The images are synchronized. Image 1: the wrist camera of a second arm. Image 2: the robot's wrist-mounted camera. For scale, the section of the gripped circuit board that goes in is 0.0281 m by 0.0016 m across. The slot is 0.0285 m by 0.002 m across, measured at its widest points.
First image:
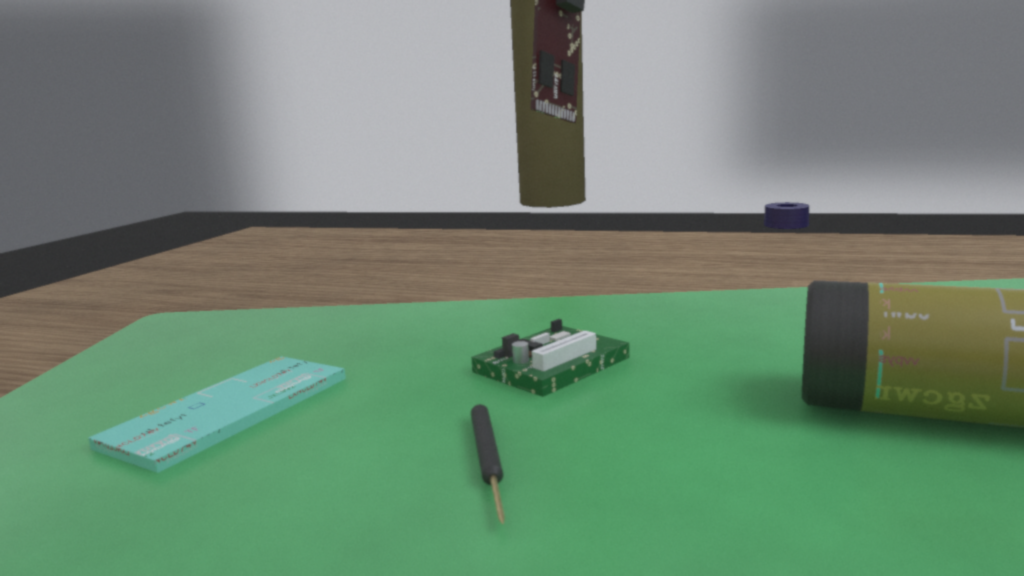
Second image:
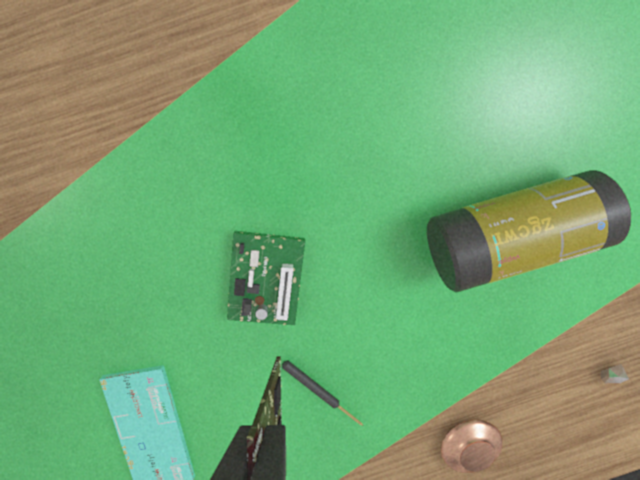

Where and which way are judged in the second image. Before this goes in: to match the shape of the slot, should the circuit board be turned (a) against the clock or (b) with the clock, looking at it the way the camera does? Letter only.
b

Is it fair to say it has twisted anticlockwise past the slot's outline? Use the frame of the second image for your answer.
Yes

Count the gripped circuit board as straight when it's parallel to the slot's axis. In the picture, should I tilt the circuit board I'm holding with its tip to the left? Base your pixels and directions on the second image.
Yes

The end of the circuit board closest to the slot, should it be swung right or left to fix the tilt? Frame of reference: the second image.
It should be swung left.

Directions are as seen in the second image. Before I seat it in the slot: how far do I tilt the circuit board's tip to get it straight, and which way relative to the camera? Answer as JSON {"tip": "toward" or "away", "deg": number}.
{"tip": "toward", "deg": 13.7}
